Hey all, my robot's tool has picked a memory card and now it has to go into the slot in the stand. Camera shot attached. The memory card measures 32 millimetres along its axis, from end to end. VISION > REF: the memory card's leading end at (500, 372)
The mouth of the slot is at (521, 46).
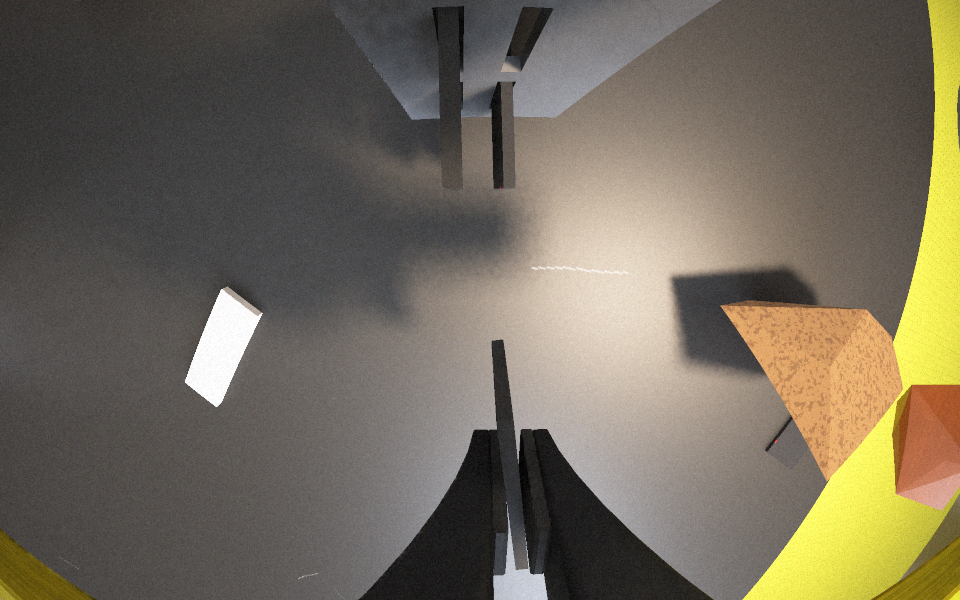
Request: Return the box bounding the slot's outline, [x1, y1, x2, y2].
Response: [500, 6, 553, 72]
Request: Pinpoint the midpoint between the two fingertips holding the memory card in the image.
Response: (509, 451)
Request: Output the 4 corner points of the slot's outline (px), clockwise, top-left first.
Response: (522, 6), (553, 8), (520, 72), (500, 71)
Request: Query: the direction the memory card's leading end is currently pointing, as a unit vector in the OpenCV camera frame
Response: [-0.12, -0.94, -0.31]
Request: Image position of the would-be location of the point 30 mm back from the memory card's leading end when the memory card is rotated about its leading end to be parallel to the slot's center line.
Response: (501, 520)
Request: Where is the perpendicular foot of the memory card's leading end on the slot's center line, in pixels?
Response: (526, 374)
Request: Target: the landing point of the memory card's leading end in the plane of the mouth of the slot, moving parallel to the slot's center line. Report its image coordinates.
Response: (493, 47)
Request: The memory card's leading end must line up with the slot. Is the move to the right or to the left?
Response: Right
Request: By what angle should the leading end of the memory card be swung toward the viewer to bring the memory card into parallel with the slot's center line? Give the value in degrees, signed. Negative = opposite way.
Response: -4
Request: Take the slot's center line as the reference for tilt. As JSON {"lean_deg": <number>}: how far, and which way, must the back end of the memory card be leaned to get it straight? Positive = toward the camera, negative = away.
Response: {"lean_deg": 4}
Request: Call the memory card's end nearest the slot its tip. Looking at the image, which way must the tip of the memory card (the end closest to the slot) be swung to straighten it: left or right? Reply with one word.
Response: right
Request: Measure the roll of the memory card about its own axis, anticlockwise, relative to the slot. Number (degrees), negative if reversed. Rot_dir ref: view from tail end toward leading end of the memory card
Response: 3
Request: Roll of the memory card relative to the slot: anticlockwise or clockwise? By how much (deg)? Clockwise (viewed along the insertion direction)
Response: Anticlockwise, 3°
